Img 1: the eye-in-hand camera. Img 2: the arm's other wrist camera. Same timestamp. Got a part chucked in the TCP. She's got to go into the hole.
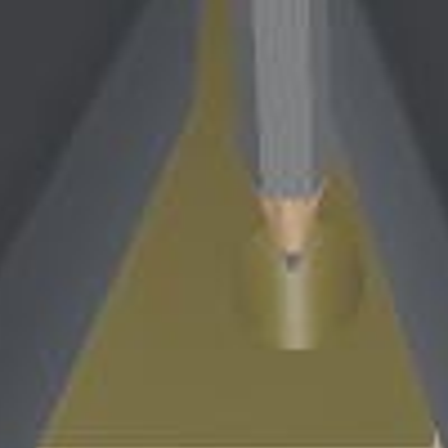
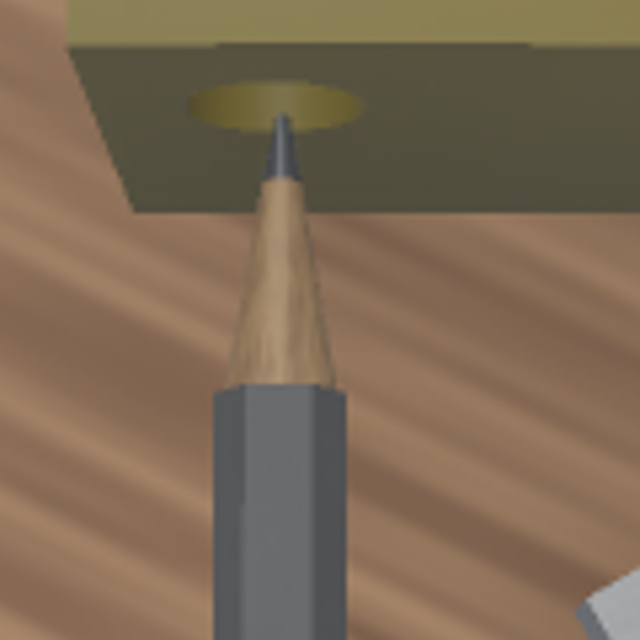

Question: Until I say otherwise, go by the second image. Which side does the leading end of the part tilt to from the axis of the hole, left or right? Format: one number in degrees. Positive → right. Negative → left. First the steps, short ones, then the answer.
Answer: Leading end at (282, 115)
20 mm back along its center line: (280, 468)
If it were straight, that would be at (280, 468)
The difference has a component of 0.0 px right
At about 18.25 px/mm, that's 0.0 / 18.25 = 0.0 mm
Its rear end leans asin(0.0 / 20) = 0° that way
Answer: 0

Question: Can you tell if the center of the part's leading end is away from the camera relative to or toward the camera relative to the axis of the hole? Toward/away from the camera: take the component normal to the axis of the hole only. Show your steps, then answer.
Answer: The second image: leading end at (282, 115), hole at (274, 107)
The first image: leading end at (292, 266), hole at (297, 282)
Let g be the gap along the axis, d the offset away from the second image's camera, and s the offset to the right in the second image
s ≈ 0.5 mm
In the second image it looks 0.5 mm out along the axis: 0.96 g + 0.27 d = 0.5
In the first image it looks 1.2 mm out along the axis: 0.45 g + 0.89 d + 0.08 s = 1.2
Solving: g = 0.2 mm, d = 1.2 mm
Answer: Away
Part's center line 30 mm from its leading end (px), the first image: (284, 47)
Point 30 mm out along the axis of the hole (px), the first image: (290, 64)
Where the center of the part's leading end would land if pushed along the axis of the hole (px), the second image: (282, 113)
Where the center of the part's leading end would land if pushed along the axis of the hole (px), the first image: (292, 267)

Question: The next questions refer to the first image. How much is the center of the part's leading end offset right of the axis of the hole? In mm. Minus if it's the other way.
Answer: -0.3
